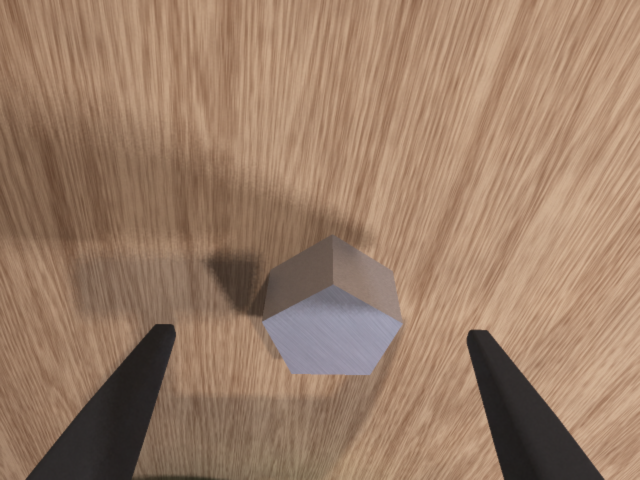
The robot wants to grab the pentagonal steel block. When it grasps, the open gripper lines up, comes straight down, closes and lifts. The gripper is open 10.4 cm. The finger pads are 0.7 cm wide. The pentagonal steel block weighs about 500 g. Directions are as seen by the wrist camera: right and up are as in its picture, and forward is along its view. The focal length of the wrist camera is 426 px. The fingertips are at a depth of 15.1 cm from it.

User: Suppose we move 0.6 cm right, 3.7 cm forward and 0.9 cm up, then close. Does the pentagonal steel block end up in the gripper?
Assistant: Yes

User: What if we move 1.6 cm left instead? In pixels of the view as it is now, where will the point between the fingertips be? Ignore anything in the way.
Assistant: (277, 332)

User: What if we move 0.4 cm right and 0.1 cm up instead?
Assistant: (331, 329)

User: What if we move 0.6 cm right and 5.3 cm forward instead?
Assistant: (333, 308)
